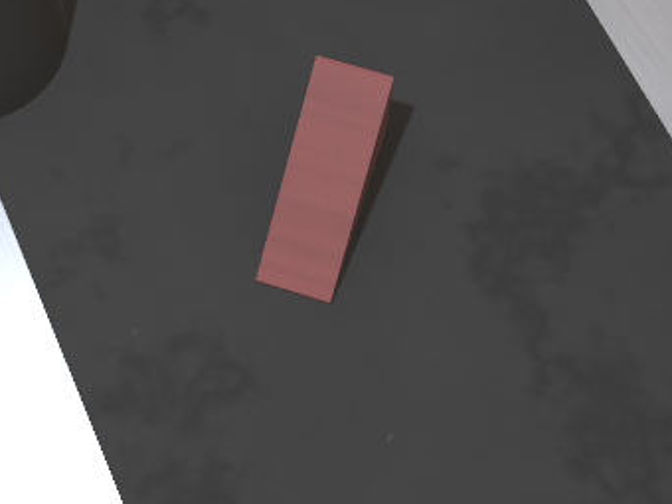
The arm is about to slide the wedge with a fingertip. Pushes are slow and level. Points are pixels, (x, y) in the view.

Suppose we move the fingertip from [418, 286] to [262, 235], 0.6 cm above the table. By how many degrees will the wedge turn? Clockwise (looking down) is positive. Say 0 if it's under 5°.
44
